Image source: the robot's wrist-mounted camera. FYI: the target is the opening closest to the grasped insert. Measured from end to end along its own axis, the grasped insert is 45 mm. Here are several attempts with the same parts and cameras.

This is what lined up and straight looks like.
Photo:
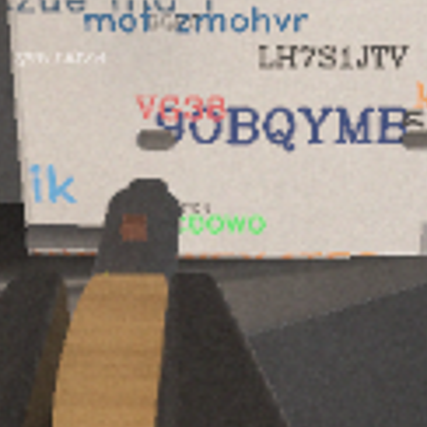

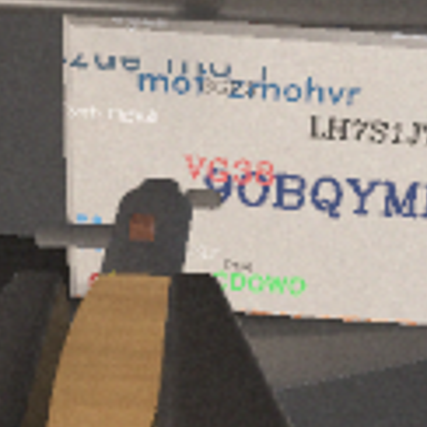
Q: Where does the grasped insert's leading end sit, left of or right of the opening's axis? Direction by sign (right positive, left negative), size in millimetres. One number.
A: -4.6

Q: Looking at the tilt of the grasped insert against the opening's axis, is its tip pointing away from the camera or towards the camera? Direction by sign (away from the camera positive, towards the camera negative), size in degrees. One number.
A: 2

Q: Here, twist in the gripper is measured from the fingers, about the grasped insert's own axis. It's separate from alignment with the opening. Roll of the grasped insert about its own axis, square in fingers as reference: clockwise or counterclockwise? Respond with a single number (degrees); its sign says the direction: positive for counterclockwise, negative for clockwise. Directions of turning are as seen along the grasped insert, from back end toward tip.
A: 0

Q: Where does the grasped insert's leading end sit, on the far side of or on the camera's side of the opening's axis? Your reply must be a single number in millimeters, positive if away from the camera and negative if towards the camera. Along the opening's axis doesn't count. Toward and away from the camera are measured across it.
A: -5.7

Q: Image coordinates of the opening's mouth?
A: (202, 199)

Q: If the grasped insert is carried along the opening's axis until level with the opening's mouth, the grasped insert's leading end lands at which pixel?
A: (173, 144)

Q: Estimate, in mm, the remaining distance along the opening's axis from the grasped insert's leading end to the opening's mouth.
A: 10.0 mm

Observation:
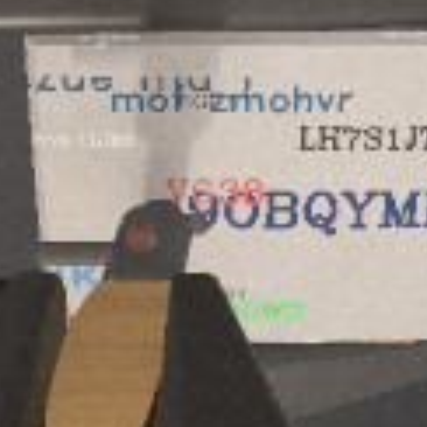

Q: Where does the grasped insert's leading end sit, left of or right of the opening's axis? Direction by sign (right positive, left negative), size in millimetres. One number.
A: -2.9

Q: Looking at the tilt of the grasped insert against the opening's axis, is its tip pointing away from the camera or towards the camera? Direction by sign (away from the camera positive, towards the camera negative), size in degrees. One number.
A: 5

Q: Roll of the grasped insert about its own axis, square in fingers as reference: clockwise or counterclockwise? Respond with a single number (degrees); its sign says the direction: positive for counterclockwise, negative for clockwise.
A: 2

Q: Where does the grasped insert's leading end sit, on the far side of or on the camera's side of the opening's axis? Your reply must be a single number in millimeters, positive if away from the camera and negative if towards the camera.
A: -1.8

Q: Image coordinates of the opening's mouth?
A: (187, 224)

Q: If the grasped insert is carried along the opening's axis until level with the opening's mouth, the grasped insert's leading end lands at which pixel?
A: (161, 206)

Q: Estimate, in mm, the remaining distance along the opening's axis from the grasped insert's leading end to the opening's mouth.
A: 0.6 mm

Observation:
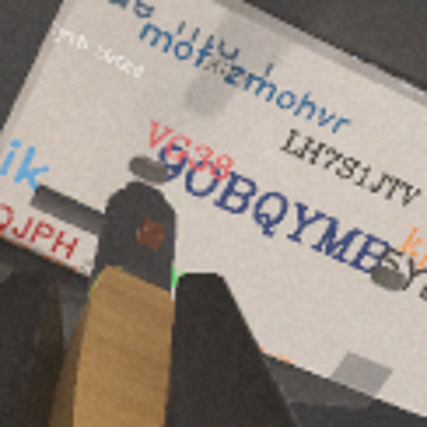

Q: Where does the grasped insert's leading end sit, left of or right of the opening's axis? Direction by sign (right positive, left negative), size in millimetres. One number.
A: 0.0

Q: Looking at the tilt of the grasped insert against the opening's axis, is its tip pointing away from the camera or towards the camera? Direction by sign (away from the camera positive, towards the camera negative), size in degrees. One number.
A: 0

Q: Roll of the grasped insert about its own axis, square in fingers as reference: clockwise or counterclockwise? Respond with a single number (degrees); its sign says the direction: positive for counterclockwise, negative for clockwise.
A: -27

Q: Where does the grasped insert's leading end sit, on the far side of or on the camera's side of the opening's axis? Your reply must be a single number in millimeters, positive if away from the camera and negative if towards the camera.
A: 0.1

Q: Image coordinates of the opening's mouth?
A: (148, 170)

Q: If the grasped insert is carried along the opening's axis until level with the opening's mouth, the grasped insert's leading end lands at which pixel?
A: (148, 170)

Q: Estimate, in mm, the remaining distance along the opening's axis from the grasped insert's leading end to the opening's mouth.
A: 5.5 mm
